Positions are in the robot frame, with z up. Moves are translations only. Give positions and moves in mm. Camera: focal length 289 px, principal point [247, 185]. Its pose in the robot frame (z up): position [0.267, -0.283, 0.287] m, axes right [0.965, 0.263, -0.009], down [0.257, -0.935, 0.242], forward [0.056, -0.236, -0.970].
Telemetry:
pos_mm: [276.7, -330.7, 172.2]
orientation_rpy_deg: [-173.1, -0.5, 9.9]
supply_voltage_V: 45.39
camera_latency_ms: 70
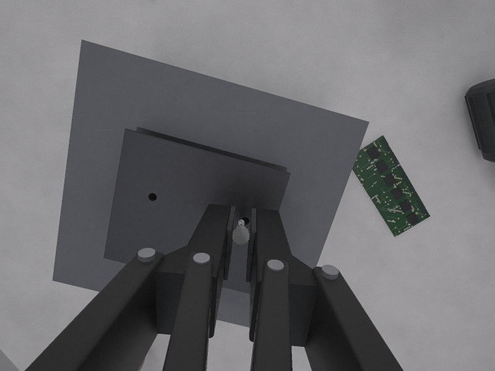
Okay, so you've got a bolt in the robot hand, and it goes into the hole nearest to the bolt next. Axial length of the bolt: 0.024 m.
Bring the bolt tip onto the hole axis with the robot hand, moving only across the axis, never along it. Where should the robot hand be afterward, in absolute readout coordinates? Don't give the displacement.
[278.7, -330.9, 172.2]
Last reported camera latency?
70 ms
